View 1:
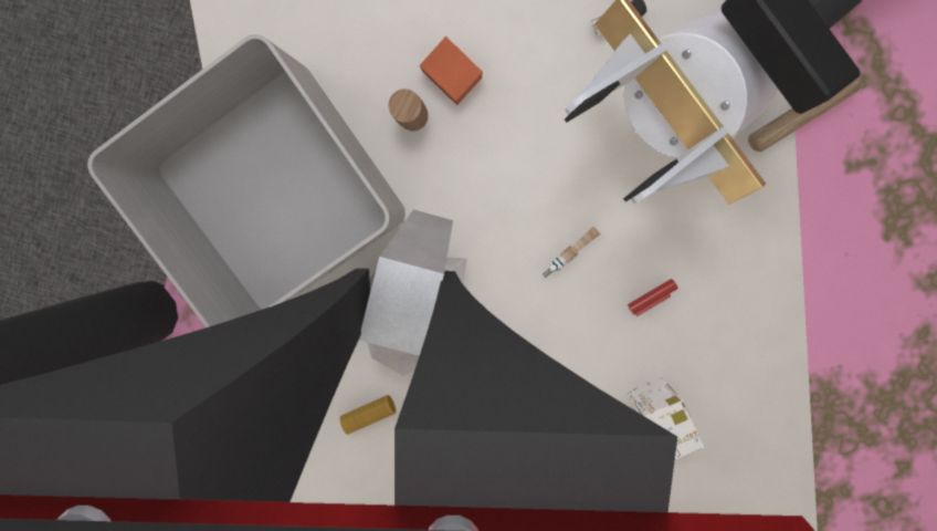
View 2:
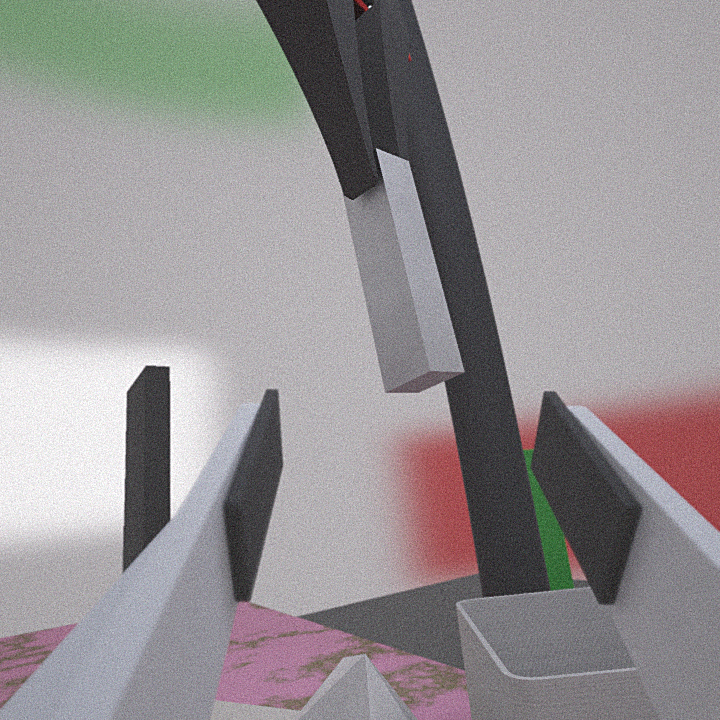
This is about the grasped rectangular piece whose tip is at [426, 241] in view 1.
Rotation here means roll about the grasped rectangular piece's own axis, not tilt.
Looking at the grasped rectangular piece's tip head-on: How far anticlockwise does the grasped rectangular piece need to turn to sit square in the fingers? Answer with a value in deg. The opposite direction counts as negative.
-14
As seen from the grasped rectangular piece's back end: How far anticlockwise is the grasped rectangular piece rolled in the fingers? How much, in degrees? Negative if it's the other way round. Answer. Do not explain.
-14
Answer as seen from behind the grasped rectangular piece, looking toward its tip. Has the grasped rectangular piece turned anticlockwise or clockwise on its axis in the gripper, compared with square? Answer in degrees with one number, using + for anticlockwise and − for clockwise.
-14
